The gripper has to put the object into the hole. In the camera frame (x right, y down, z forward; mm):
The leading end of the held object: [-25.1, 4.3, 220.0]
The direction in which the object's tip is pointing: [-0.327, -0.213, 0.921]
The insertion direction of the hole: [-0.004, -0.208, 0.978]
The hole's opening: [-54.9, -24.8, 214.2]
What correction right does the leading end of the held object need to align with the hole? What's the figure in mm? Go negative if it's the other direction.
-30
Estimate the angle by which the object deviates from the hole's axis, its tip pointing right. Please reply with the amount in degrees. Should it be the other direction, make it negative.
-19
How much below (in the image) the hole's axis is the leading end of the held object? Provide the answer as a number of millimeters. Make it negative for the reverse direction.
30
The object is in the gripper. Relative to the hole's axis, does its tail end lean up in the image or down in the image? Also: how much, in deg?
1 degree down
